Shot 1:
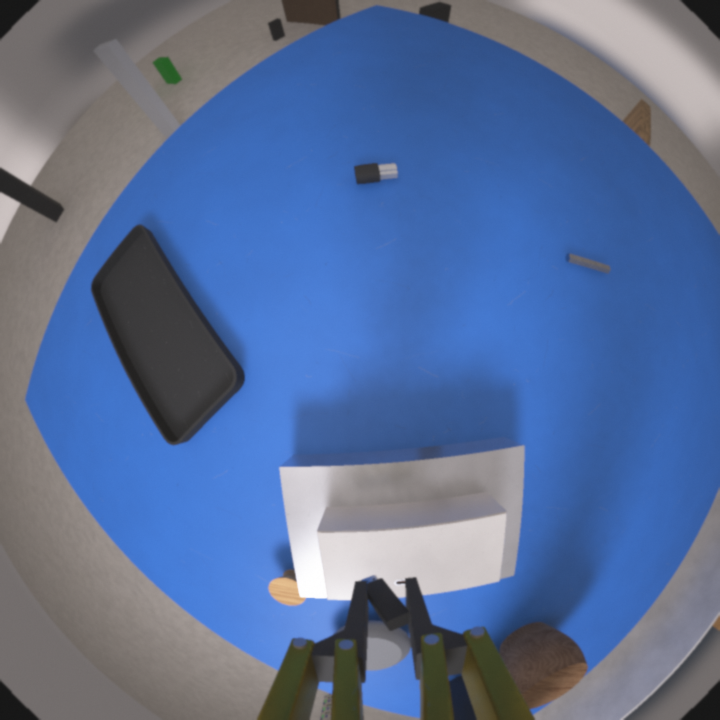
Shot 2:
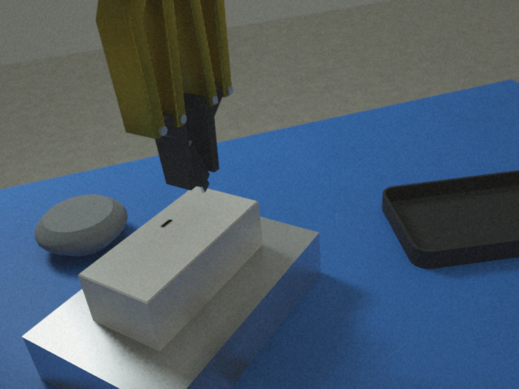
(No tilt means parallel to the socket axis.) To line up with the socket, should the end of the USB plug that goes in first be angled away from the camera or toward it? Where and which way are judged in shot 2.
toward

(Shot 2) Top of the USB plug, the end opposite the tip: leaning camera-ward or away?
Camera-ward

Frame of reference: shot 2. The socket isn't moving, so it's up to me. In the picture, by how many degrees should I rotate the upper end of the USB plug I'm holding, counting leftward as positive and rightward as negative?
-14.8°

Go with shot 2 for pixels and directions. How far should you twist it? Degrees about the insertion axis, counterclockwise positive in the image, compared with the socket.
-8.3

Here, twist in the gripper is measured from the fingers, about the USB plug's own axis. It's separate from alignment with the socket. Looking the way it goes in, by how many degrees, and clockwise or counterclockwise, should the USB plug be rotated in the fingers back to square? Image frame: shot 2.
It should be rotated 8.4° clockwise back to square.

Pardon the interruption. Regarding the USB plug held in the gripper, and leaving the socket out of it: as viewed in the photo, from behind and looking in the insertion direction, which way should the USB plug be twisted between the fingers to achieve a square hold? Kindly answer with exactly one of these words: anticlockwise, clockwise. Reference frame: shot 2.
clockwise

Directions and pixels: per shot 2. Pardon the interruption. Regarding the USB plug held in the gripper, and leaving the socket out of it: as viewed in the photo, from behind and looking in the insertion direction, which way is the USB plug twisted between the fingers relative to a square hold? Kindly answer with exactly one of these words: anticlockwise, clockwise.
anticlockwise

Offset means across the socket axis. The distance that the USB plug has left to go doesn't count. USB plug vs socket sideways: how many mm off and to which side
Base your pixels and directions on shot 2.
26.8 mm, right

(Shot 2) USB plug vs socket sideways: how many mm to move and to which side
26.8 mm, left

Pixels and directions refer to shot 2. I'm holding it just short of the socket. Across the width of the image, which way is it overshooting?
To the right.
